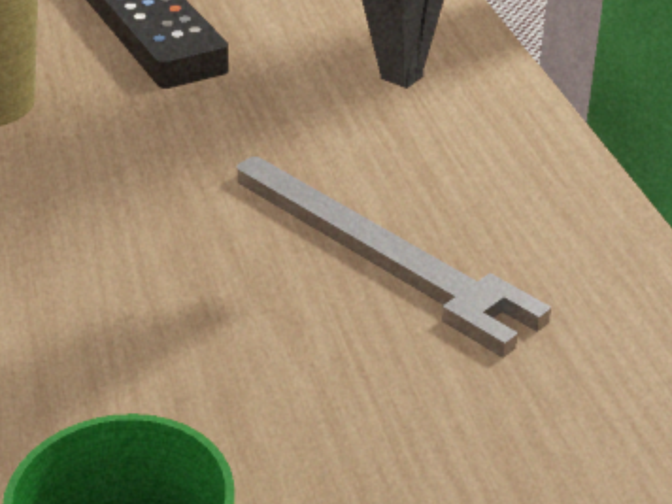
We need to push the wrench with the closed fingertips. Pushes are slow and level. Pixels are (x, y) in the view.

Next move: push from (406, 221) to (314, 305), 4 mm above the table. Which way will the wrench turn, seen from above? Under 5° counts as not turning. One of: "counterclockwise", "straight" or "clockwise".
counterclockwise
